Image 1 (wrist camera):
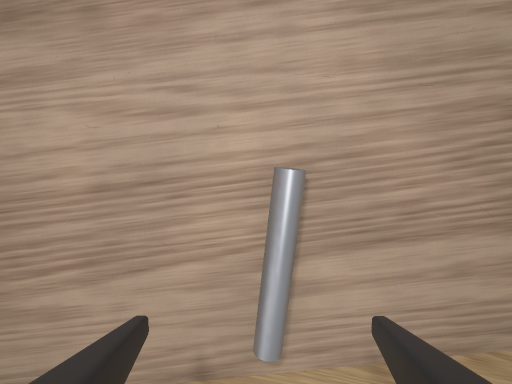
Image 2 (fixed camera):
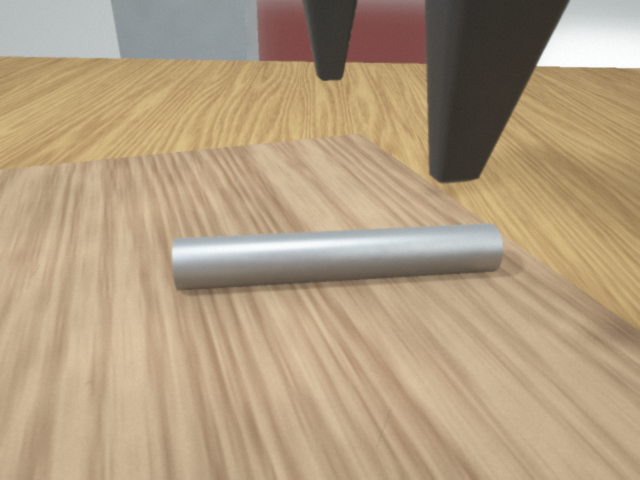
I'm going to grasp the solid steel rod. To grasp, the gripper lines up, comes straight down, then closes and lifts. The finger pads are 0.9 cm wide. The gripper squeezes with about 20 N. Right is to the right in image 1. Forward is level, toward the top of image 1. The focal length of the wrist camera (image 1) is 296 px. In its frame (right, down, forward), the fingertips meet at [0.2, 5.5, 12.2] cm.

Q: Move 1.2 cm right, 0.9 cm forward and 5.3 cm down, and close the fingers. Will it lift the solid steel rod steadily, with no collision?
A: Yes

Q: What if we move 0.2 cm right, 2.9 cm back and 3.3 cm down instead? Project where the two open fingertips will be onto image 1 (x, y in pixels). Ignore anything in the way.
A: [178, 336] and [349, 337]

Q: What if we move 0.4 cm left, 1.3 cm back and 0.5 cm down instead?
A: [144, 345] and [356, 345]

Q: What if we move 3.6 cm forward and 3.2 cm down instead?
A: [168, 221] and [351, 221]

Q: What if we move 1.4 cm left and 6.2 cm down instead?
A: [163, 265] and [311, 265]
